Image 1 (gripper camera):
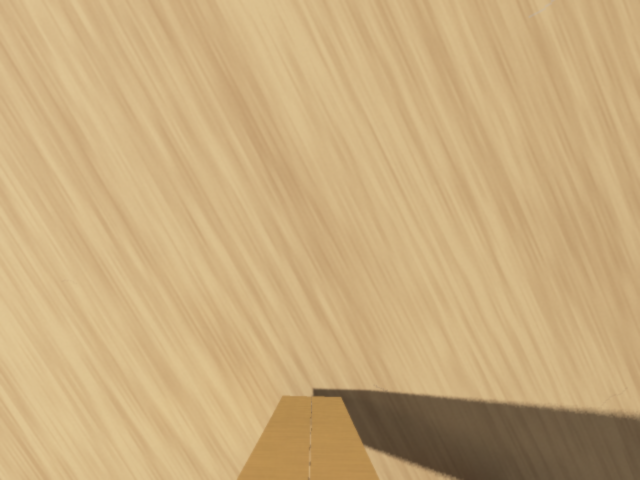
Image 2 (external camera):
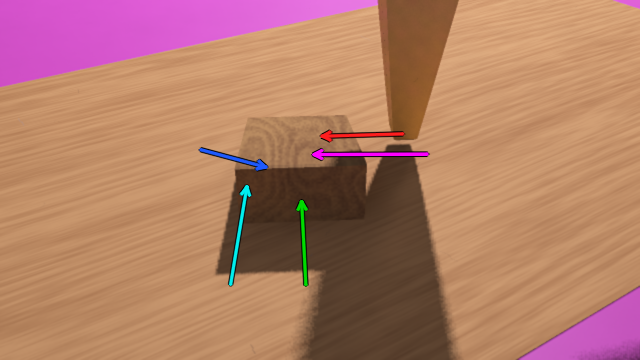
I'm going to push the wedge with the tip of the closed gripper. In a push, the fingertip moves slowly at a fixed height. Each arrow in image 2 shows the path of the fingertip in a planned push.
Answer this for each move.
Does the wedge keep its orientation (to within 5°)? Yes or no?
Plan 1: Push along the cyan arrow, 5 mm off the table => No
